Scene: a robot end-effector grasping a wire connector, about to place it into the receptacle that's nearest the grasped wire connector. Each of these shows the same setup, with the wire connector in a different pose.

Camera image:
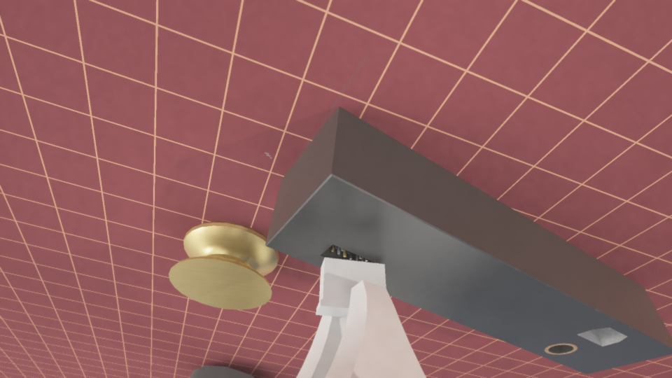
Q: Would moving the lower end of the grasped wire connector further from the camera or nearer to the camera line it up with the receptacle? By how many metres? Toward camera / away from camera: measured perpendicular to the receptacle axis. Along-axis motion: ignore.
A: 0.000 m
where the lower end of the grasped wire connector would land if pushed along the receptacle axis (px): (352, 261)
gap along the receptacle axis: 0.002 m

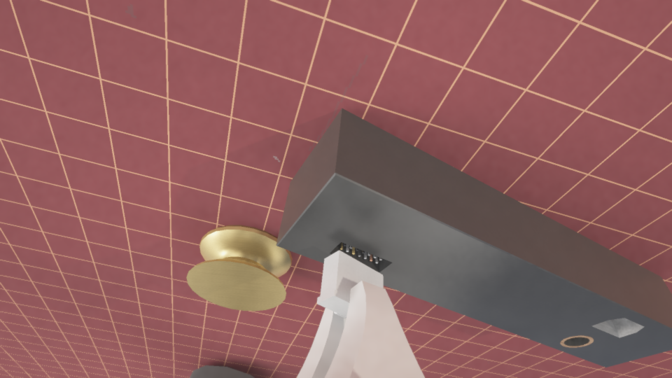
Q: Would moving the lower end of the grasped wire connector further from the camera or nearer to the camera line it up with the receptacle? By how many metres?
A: further, 0.001 m
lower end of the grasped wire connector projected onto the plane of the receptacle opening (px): (354, 255)
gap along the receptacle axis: 0.004 m

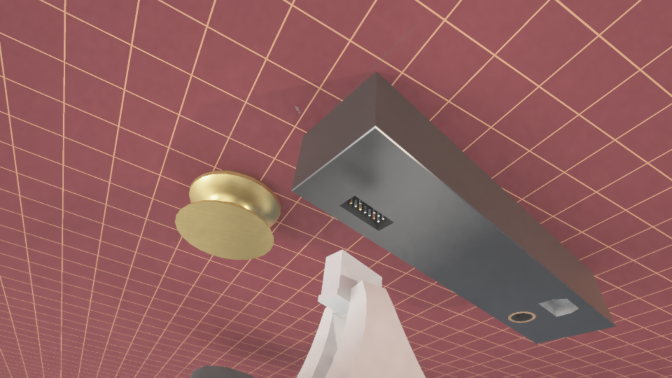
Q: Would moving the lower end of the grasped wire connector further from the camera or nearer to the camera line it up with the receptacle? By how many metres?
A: nearer, 0.001 m
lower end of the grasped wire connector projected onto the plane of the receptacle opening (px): (357, 216)
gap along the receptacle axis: 0.022 m

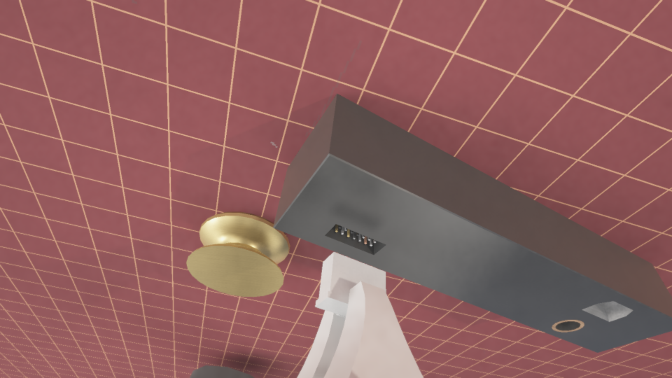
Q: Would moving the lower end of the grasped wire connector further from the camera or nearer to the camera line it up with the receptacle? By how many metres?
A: 0.000 m
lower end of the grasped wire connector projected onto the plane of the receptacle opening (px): (355, 240)
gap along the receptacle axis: 0.011 m

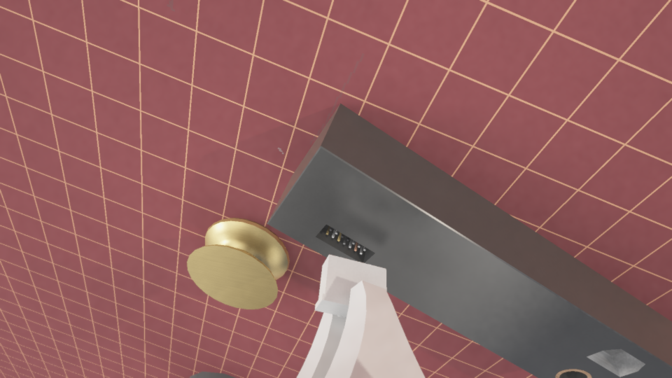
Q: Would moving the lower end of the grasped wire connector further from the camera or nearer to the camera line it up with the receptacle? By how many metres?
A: further, 0.001 m
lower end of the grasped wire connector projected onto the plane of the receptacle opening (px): (358, 245)
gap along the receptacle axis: 0.010 m

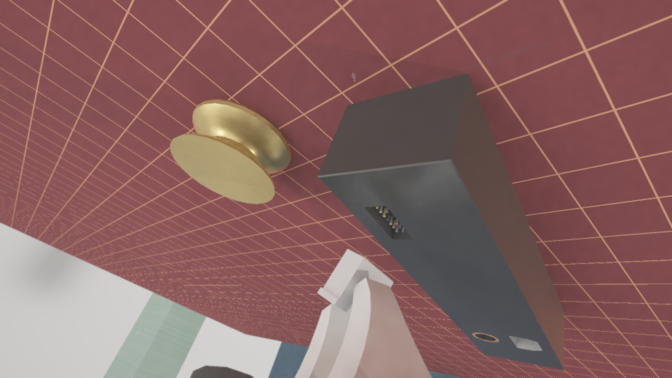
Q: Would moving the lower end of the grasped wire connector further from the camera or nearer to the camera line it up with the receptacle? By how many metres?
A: nearer, 0.005 m
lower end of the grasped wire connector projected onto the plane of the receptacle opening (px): (382, 228)
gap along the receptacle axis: 0.014 m

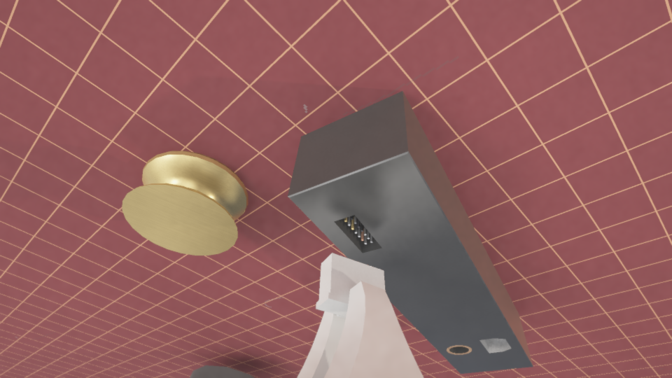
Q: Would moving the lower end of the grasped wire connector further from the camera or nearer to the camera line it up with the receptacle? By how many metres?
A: nearer, 0.003 m
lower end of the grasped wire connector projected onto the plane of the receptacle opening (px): (354, 239)
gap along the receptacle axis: 0.011 m

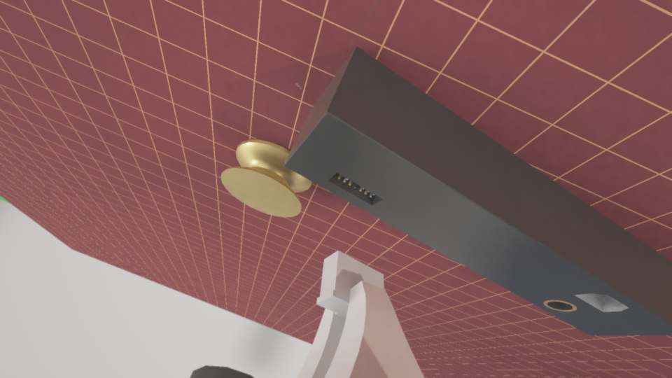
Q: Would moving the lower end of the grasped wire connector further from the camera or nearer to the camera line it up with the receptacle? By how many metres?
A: further, 0.002 m
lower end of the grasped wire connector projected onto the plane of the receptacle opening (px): (377, 193)
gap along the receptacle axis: 0.030 m
